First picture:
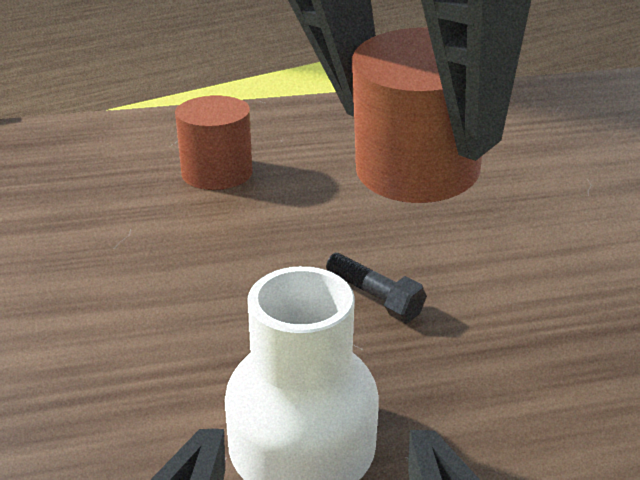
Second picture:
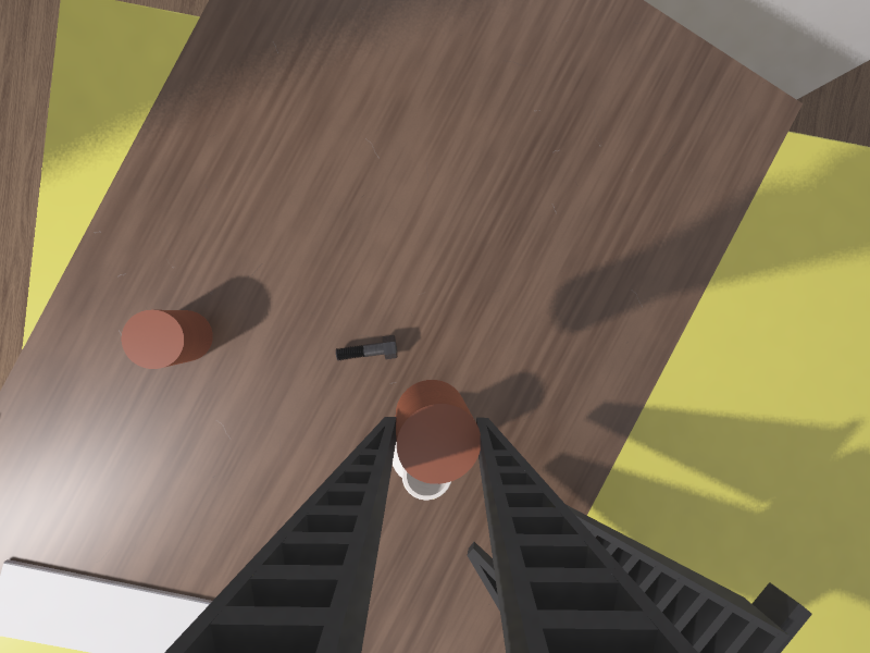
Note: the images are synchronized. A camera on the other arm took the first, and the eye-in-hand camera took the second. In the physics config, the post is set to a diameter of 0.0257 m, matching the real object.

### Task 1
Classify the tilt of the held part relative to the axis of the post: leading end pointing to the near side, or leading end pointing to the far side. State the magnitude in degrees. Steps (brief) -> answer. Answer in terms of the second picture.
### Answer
Leading end at (430, 413)
20 mm back along its center line: (436, 432)
If it were straight, that would be at (434, 427)
The difference has a component of 6.2 px to the far side
At about 2.54 px/mm, that's 6.2 / 2.54 = 2.4 mm
Its back end leans asin(2.4 / 20) = 7° that way, so its leading end points to the near side
So: Near side, 7 deg

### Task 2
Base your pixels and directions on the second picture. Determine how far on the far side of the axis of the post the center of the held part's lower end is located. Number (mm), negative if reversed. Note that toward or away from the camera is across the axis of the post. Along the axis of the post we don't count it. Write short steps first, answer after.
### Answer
The second picture: leading end at (430, 413), post at (427, 475)
The first picture: leading end at (417, 166), post at (301, 296)
Let g be the gap along the axis, d the offset away from the second picture's camera, and s the offset to the right in the second picture
s ≈ 6.6 mm
In the second picture it looks -25.0 mm out along the axis: 0.41 g + 0.91 d - 0.04 s = -25.0
In the first picture it looks 32.3 mm out along the axis: 0.79 g - 0.46 d - 0.4 s = 32.3
Solving: g = 22.5 mm, d = -37.3 mm
So: -37.3
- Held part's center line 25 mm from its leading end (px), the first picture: (420, 76)
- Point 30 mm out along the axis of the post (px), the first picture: (300, 188)
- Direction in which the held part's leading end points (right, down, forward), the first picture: [0.06, 0.77, 0.64]
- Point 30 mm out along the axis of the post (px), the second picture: (431, 505)
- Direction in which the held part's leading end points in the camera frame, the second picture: [-0.12, -0.15, 0.98]
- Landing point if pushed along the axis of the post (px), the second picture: (427, 401)
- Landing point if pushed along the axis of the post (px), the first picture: (411, 241)

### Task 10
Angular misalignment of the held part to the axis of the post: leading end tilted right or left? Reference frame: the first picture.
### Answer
Right

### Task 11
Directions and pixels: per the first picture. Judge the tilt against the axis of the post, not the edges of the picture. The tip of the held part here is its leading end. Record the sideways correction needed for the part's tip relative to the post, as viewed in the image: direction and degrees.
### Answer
Left, 3°
